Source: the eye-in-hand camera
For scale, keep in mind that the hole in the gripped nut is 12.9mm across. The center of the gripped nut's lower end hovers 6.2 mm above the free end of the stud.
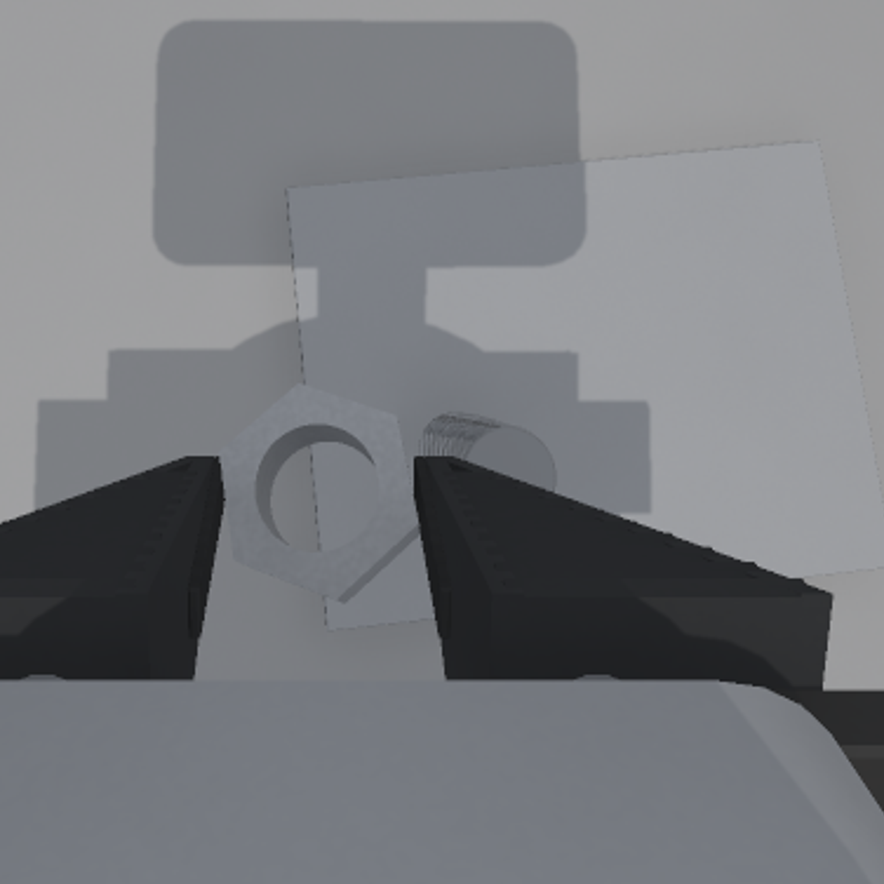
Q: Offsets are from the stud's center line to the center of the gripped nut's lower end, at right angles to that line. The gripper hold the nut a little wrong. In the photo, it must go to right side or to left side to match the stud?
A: Right side

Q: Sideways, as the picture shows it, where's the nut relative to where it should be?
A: Too far left

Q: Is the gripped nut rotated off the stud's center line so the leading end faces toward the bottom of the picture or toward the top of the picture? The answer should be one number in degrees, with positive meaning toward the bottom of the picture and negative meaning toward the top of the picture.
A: +14

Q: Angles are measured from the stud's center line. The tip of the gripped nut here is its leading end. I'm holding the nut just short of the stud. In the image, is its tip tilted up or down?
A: Down

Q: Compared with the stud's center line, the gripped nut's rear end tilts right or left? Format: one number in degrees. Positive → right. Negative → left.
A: -9

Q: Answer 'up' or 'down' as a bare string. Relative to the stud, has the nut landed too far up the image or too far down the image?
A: down

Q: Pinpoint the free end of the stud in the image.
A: (509, 475)

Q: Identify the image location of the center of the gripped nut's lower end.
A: (327, 499)

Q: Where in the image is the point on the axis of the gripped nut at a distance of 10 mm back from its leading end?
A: (316, 486)

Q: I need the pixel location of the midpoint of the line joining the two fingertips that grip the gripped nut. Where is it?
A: (319, 476)

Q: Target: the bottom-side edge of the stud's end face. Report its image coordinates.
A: (510, 525)

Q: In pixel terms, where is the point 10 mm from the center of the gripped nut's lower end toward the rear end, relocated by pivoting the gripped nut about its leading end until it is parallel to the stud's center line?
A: (331, 512)

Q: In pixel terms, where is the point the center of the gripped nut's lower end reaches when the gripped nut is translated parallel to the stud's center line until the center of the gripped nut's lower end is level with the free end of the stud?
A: (324, 492)
